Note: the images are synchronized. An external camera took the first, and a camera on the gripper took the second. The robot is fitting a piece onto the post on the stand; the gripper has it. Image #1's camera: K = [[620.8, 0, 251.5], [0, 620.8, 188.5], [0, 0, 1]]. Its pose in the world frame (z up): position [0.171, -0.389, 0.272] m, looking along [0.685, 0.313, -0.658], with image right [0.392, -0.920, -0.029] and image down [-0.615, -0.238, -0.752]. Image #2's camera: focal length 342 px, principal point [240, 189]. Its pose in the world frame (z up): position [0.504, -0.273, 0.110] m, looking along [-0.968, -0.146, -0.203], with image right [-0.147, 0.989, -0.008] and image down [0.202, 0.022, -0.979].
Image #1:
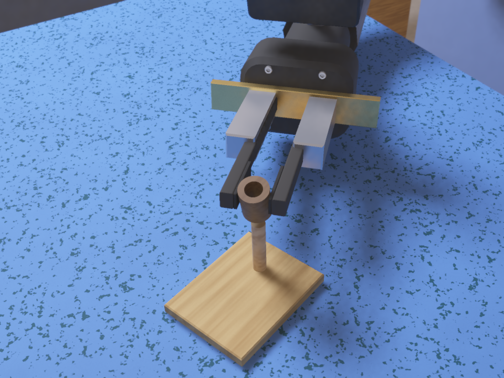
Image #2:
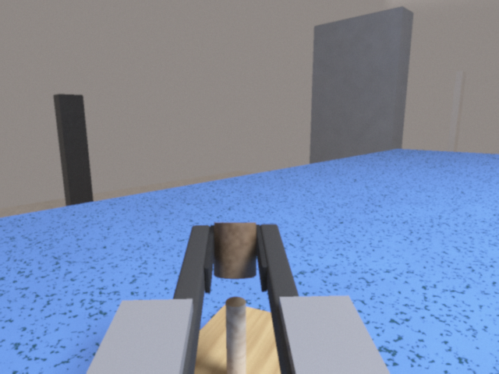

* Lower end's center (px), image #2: [235, 275]
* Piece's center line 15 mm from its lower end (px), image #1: [254, 194]
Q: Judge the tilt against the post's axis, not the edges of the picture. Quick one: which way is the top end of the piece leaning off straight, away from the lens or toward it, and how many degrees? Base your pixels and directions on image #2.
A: Away from the lens, 17°
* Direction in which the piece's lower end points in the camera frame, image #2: [0.00, 1.00, -0.08]
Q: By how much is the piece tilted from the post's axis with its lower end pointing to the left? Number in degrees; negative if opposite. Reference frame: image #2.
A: 1
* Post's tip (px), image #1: [258, 222]
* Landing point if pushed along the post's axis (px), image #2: [235, 300]
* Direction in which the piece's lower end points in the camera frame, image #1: [0.11, 0.54, 0.84]
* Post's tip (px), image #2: [235, 301]
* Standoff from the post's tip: 10.3 mm
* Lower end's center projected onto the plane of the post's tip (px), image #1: [258, 224]
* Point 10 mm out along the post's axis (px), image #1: [257, 209]
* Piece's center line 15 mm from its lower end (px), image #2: [235, 235]
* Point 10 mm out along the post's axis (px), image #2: [235, 277]
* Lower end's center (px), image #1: [257, 209]
